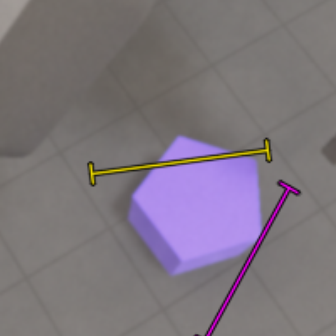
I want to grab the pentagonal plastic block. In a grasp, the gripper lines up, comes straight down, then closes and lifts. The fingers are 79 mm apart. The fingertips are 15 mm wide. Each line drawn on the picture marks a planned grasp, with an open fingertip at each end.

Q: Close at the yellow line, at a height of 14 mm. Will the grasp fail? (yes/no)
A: yes
